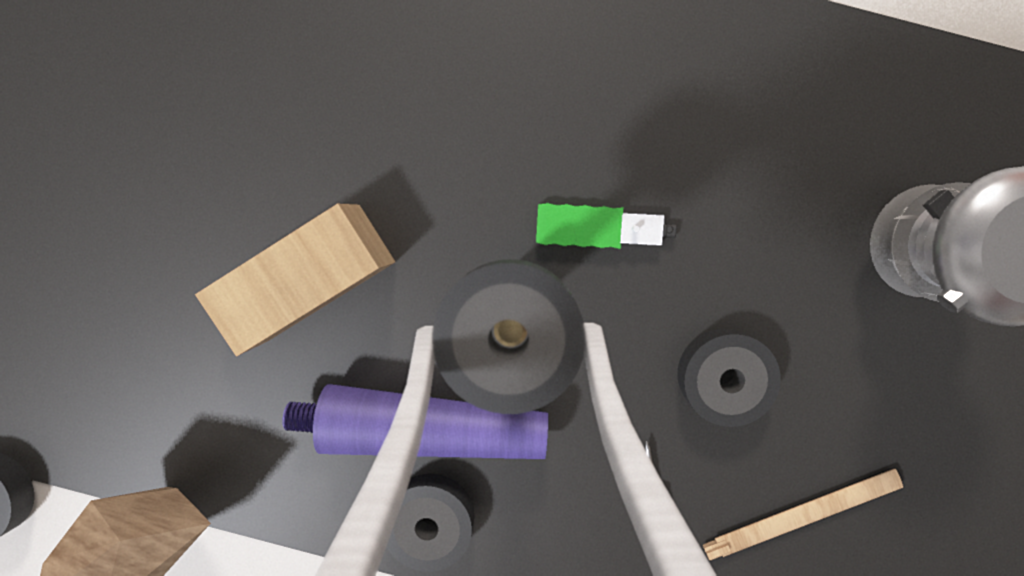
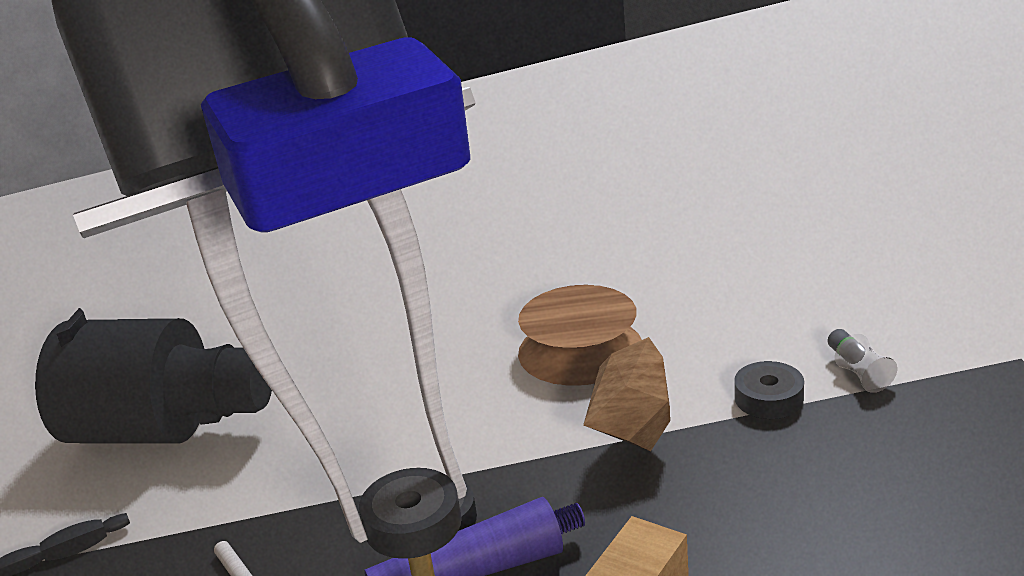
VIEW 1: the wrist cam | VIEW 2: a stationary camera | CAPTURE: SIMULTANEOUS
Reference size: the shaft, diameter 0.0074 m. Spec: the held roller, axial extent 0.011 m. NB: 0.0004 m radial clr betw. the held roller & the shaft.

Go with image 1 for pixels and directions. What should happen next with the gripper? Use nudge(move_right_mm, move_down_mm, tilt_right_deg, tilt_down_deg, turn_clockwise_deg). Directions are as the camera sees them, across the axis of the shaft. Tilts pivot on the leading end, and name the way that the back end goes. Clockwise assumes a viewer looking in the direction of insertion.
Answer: nudge(0.0, 0.3, 0, 0, 0)

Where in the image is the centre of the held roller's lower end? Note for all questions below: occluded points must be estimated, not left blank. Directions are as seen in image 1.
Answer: [510, 329]

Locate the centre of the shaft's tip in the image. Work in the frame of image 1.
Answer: [510, 330]

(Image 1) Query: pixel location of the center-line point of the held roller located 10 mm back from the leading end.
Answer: [508, 339]

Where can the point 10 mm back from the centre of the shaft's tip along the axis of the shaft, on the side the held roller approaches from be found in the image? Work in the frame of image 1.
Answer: [508, 340]

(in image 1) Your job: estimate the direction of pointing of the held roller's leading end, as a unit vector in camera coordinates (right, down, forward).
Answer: [0.03, -0.12, 0.99]

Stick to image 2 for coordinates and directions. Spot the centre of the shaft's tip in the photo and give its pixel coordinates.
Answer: [413, 525]

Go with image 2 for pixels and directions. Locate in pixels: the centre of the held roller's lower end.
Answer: [413, 525]

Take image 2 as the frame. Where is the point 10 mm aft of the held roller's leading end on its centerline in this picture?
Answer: [408, 501]

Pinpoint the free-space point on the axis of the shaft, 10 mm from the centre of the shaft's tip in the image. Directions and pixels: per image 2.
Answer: [408, 501]

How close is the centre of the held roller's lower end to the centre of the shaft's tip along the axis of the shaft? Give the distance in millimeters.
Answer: 0 mm

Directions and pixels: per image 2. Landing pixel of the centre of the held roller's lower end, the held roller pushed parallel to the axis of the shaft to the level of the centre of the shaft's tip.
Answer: [413, 526]

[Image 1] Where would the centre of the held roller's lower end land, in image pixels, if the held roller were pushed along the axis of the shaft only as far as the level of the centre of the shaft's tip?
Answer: [510, 329]

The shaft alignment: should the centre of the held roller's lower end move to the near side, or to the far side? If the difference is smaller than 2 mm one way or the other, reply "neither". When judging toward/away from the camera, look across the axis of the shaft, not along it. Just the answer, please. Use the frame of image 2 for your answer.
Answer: neither

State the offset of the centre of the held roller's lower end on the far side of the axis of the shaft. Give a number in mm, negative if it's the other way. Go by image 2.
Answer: 0
